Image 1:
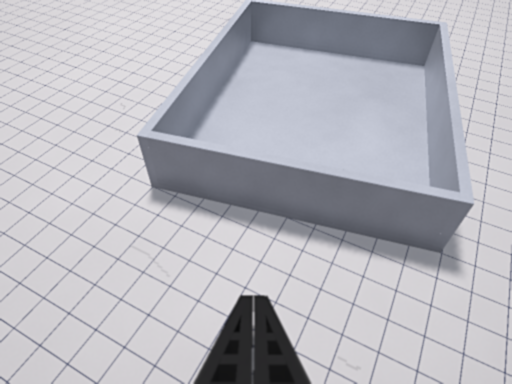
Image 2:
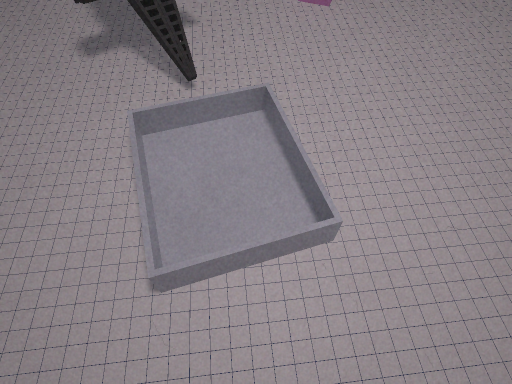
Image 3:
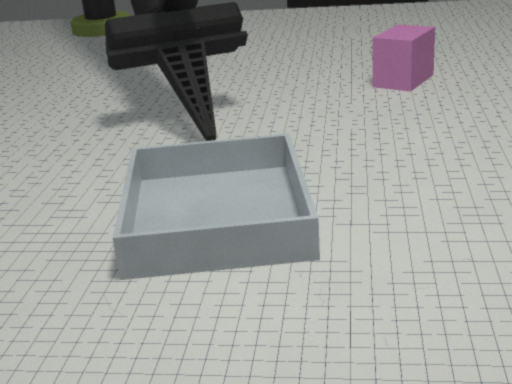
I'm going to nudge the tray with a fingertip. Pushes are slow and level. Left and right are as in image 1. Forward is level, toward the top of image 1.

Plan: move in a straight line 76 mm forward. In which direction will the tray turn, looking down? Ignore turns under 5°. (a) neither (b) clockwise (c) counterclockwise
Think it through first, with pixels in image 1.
The push goes from (253, 307) to (254, 143).
In image 1, it goes mostly up.
The center of mass is at (317, 102). Projected to the push's height, it's at (319, 95).
The push's line passes left of the center of mass.
Pushing up, left of the center of mass, turns it clockwise.
Answer: b

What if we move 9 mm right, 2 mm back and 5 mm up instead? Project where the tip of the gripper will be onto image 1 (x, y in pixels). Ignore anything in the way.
(286, 308)

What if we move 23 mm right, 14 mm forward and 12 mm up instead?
(331, 245)
